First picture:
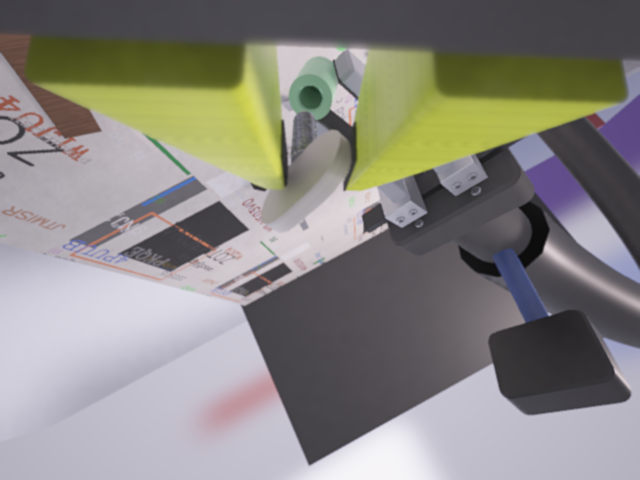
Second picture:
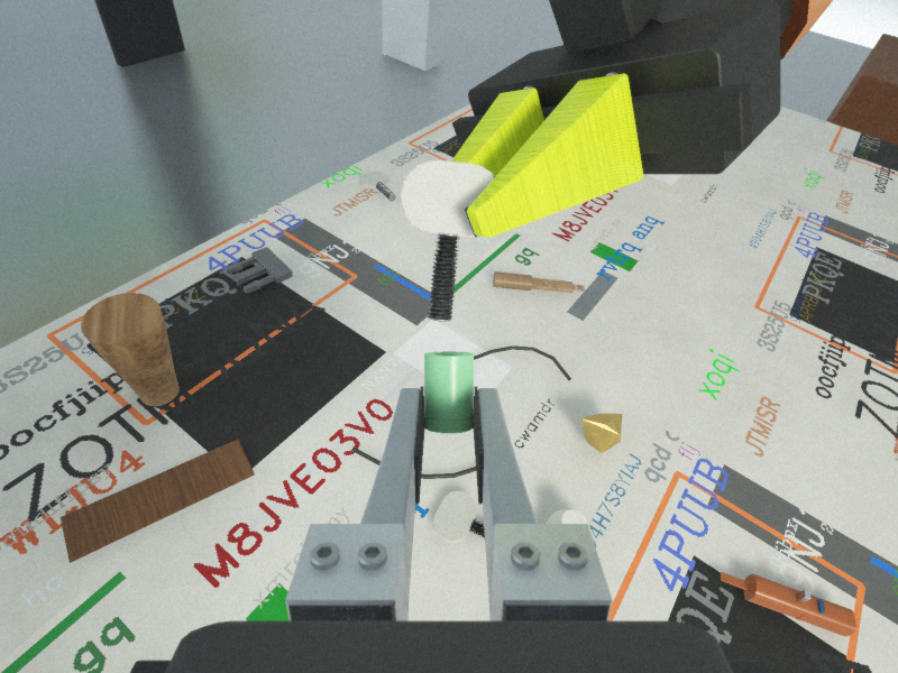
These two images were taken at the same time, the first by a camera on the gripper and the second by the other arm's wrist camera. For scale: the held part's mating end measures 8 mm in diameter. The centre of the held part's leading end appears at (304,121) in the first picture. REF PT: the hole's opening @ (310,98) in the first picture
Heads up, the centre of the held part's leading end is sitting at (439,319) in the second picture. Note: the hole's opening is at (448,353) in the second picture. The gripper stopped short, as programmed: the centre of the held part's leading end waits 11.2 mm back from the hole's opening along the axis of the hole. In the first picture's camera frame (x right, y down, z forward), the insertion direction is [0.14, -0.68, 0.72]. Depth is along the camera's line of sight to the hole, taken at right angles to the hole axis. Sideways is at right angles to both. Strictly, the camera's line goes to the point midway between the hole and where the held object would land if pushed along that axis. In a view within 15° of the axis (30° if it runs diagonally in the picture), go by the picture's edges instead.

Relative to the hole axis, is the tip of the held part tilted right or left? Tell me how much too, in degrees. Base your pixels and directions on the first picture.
left, 9 degrees
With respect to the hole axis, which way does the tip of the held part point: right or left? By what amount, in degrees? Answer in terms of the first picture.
left, 9 degrees
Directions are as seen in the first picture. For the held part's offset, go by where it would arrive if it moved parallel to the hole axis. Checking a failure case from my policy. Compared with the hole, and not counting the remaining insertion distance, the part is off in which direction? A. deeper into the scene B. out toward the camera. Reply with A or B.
A
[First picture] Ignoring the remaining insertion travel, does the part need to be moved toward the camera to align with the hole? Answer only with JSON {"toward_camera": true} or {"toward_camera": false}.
{"toward_camera": true}
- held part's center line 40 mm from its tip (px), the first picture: (303,190)
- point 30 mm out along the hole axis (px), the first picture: (293,135)
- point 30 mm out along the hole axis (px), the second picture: (448,259)
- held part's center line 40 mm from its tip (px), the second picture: (453,188)
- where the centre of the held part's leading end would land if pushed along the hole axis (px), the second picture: (439,354)
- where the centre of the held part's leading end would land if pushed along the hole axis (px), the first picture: (310,109)
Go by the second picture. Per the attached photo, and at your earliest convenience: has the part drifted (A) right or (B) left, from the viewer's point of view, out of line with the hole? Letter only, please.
B
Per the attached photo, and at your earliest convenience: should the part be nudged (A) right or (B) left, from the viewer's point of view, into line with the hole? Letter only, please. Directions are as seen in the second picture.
A
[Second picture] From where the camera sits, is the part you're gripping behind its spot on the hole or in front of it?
In front
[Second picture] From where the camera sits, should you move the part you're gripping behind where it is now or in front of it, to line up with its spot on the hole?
Behind
